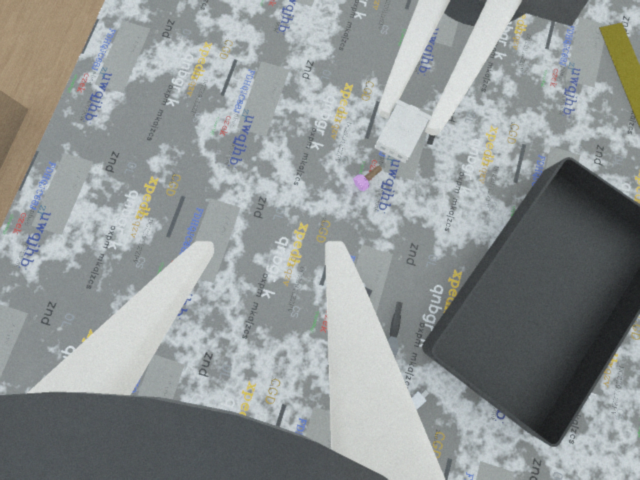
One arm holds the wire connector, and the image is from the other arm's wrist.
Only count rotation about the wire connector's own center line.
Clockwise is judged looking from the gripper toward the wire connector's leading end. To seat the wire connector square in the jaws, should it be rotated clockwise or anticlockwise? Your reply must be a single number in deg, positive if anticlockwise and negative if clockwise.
-10

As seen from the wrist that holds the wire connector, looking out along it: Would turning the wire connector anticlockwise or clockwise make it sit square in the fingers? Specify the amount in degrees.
Clockwise, 10°

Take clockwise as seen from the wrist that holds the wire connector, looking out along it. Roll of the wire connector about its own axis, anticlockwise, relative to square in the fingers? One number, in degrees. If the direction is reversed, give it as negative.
10
